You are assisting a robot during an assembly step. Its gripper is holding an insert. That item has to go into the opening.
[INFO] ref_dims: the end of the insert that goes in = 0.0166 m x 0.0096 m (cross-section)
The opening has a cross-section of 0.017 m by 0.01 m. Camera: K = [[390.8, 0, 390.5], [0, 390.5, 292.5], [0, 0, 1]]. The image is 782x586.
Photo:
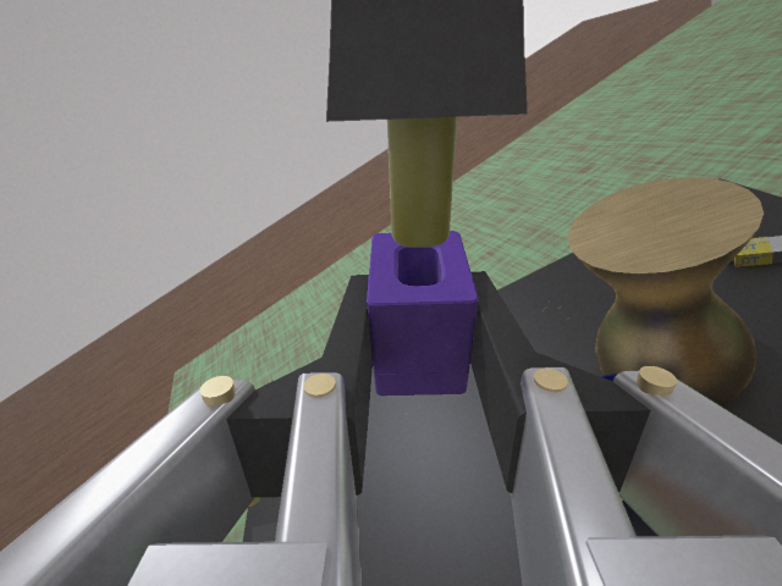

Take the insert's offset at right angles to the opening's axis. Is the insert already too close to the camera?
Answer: Yes
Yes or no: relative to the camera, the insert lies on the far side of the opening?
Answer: No
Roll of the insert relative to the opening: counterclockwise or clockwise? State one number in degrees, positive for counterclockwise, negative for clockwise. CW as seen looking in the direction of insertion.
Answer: 0
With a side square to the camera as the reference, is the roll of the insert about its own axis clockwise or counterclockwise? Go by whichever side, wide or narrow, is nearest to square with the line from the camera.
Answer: counterclockwise
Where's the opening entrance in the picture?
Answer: (418, 262)
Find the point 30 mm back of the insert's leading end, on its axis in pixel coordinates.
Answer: (420, 14)
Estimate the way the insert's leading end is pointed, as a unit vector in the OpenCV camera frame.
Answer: [0.04, 0.79, 0.61]
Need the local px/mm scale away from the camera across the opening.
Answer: 2.4
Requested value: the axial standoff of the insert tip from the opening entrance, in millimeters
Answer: 18 mm
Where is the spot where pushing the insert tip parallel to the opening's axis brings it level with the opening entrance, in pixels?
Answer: (418, 302)
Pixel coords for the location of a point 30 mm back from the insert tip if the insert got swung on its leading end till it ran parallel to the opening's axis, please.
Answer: (420, 14)
